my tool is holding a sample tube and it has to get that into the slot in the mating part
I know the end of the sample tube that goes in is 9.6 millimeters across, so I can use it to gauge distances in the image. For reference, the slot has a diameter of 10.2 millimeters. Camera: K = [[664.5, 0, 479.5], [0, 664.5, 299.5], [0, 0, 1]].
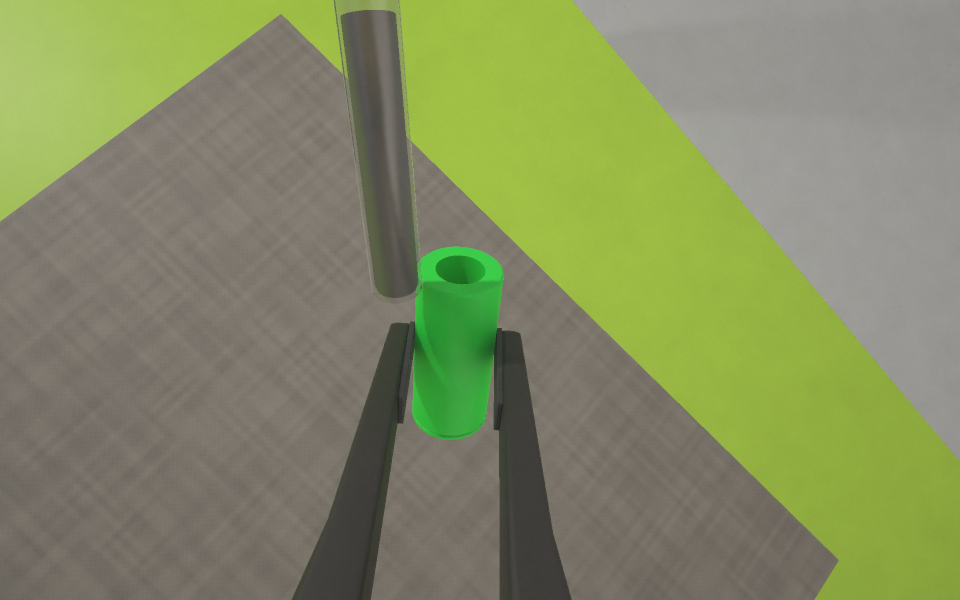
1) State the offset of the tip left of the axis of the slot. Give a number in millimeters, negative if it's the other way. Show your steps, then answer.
Tip at (397, 290), slot at (460, 269)
Gap along the axis ≈ 1.2 mm
Pushed straight in, it lands at (397, 295)
Its miss has a component of 61.6 px left
Scale that way ≈ 5.11 px/mm
Offset = 61.6 / 5.11 = 12.1 mm
Final answer: 12.1
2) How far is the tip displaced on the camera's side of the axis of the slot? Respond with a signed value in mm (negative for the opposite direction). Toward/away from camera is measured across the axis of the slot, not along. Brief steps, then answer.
Tip at (397, 290), slot at (460, 269)
Gap along the axis ≈ 1.2 mm
Pushed straight in, it lands at (397, 295)
Its miss has a component of 29.3 px closer to the camera
Scale that way ≈ 2.99 px/mm
Offset = 29.3 / 2.99 = 9.8 mm
Final answer: 9.8
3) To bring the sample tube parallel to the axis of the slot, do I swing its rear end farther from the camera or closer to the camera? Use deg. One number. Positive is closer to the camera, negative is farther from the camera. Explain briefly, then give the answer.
Tip at (397, 290)
30 mm back along its center line: (381, 137)
If it were straight, that would be at (398, 141)
The difference has a component of 4.4 px farther from the camera
At about 2.6 px/mm, that's 4.4 / 2.6 = 1.7 mm
Its rear end leans asin(1.7 / 30) = 3° that way, so its tip points closer to the camera
Final answer: 3
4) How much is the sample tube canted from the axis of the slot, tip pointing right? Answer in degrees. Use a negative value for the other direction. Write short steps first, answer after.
Tip at (397, 290)
30 mm back along its center line: (381, 137)
If it were straight, that would be at (398, 141)
The difference has a component of 18.5 px left
At about 6.21 px/mm, that's 18.5 / 6.21 = 3.0 mm
Its rear end leans asin(3.0 / 30) = 6° that way, so its tip points right
Final answer: 6
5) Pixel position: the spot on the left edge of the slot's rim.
(435, 268)
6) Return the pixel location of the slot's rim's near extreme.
(460, 284)
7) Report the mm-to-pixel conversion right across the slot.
4.9
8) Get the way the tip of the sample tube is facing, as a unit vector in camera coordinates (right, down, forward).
[0.02, 0.83, 0.56]
